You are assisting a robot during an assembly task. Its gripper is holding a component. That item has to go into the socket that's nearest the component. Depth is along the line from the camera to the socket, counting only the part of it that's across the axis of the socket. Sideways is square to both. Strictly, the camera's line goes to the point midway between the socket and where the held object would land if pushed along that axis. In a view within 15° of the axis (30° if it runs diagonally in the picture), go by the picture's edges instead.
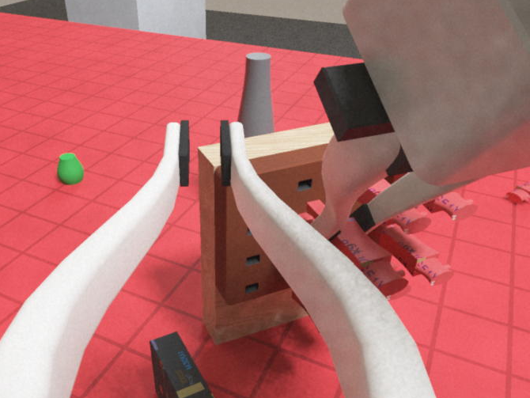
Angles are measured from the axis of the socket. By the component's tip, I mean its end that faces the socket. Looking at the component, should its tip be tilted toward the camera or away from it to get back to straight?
toward
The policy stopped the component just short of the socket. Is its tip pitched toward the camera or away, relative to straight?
Its tip is pitched away from the camera.
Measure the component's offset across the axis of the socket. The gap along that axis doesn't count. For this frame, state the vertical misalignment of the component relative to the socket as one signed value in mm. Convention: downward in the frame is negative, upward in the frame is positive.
-4.4 mm
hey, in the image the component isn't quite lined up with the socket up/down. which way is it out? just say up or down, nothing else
down
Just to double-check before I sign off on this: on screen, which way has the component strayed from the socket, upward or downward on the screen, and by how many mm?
Downward, 4.4 mm
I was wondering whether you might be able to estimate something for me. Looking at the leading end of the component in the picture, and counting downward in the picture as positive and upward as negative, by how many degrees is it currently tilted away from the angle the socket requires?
-2°
